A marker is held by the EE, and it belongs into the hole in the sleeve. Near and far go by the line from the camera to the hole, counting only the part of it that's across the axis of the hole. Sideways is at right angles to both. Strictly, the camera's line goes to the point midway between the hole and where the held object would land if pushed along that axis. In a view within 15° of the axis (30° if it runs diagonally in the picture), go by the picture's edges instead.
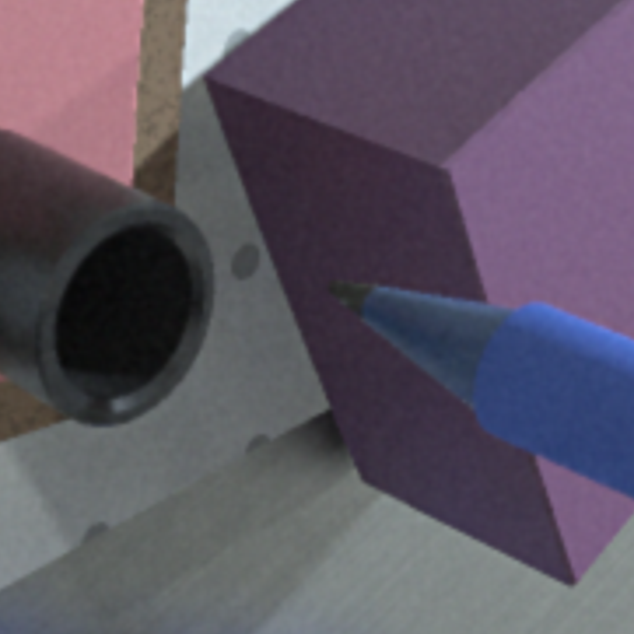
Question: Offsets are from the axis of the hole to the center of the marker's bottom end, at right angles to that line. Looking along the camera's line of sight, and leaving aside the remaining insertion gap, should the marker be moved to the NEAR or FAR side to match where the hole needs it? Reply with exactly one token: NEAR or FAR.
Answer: NEAR
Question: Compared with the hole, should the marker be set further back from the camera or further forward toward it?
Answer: Further forward
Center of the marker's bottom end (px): [332, 286]
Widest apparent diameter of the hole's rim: 181 px
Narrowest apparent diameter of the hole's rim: 127 px
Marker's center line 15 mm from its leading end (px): [459, 343]
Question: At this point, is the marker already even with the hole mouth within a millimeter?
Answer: No
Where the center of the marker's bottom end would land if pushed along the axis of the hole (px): [250, 248]
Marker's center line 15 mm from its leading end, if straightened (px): [459, 343]
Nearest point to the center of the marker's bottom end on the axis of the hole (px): [211, 361]
